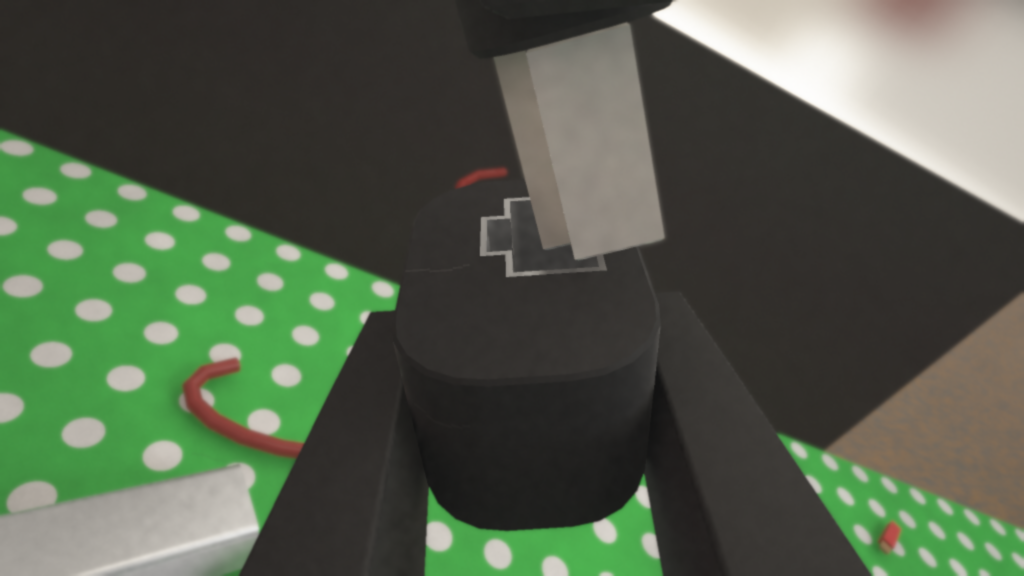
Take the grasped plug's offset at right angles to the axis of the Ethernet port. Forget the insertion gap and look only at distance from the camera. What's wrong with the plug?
Too close to the camera.

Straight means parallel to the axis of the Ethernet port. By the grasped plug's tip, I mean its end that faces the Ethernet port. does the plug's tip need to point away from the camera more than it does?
yes

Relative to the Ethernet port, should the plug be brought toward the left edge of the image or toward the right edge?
It should be brought toward the left edge.

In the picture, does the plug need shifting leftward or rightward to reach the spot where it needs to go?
It needs shifting leftward.

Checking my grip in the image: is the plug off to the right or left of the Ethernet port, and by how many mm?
Right, 4.9 mm

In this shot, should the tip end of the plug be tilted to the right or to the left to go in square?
It should be tilted to the left.

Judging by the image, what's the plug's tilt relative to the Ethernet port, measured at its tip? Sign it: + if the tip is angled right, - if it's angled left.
12°
